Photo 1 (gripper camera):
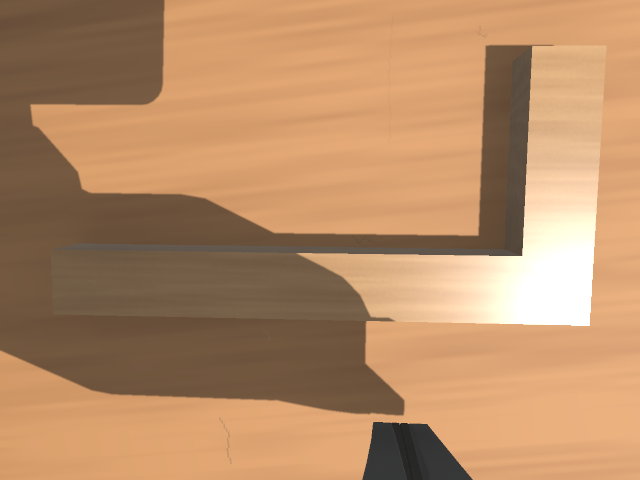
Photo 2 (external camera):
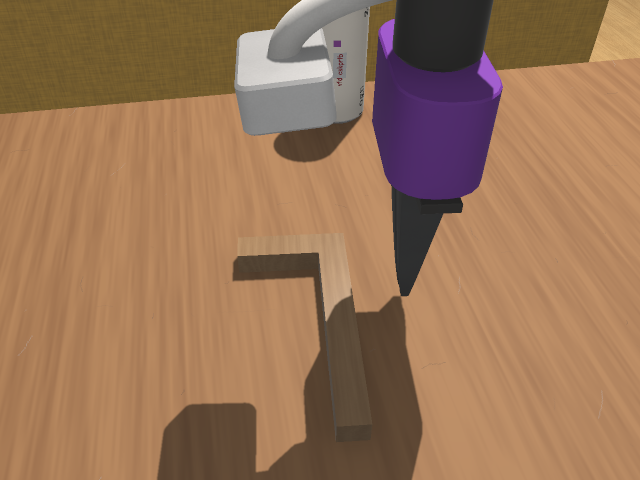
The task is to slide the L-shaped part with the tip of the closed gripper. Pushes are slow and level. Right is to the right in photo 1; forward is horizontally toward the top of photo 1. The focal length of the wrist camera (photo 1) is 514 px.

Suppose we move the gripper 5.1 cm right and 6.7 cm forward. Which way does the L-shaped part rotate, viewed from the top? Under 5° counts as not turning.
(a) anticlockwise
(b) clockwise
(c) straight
a

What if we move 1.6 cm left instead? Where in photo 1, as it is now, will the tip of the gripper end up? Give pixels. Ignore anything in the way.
[346, 427]

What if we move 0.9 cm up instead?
[402, 443]
